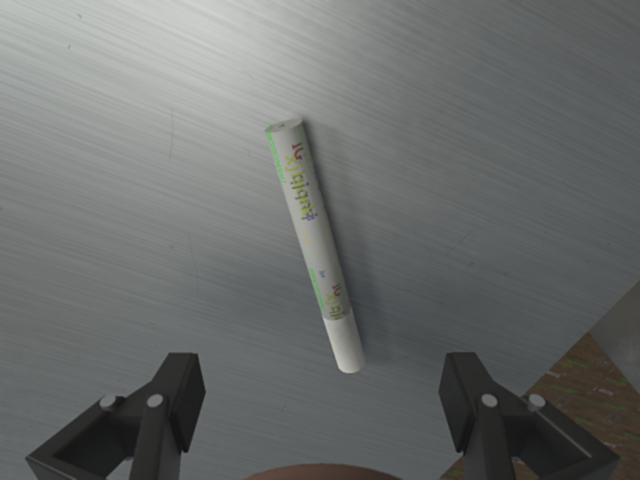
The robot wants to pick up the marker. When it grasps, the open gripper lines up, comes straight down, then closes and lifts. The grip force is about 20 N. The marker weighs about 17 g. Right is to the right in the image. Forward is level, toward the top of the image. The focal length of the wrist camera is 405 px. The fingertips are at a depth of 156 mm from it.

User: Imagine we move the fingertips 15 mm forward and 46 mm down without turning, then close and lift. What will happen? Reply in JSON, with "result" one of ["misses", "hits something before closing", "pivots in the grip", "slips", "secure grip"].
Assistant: {"result": "misses"}
